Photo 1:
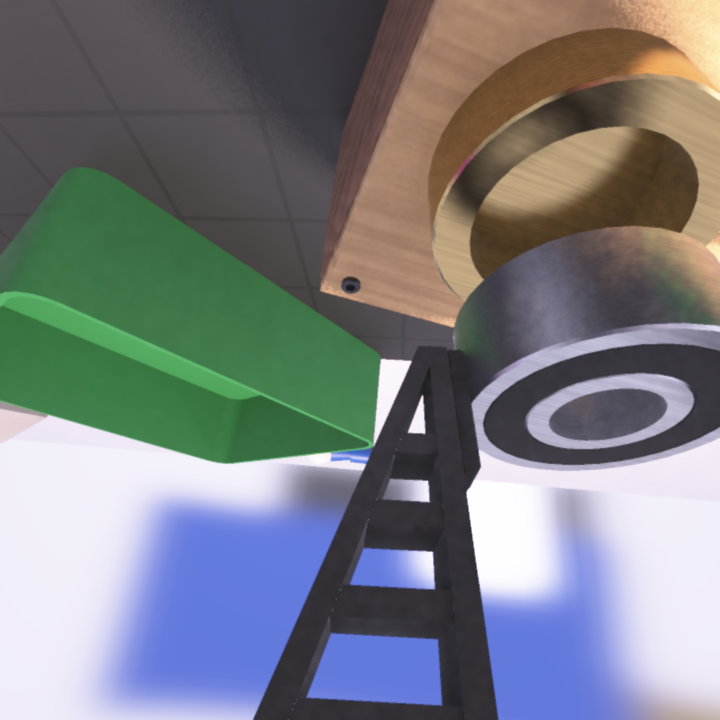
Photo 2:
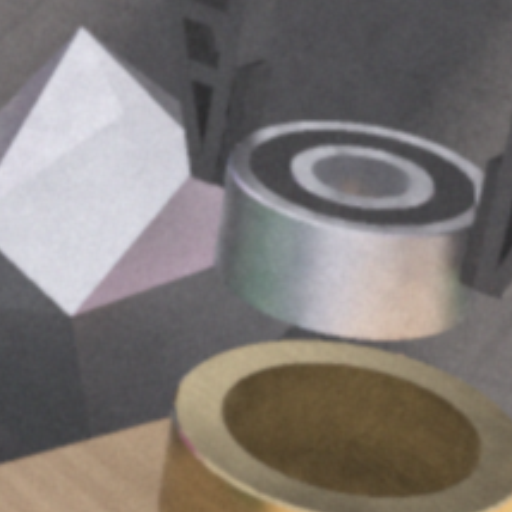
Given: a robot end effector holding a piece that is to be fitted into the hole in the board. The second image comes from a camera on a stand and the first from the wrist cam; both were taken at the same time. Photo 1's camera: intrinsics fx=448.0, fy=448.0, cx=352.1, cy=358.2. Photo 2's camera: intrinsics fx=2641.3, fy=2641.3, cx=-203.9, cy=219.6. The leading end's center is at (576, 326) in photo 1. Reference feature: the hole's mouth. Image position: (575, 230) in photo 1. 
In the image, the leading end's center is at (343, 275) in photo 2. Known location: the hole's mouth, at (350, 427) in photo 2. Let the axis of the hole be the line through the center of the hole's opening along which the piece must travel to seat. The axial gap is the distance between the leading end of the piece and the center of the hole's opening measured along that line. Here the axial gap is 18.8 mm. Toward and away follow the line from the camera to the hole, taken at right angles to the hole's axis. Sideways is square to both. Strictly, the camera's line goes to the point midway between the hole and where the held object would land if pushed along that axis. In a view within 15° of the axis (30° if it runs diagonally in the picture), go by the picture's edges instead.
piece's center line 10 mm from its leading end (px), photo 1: (598, 394)
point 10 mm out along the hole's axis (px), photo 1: (593, 277)
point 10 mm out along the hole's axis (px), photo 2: (364, 354)
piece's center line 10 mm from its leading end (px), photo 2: (357, 198)
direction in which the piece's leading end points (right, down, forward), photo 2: [-0.07, 0.89, 0.44]
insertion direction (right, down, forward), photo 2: [-0.07, 0.89, 0.45]
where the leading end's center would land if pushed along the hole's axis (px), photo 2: (318, 414)
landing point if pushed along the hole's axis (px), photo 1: (545, 230)
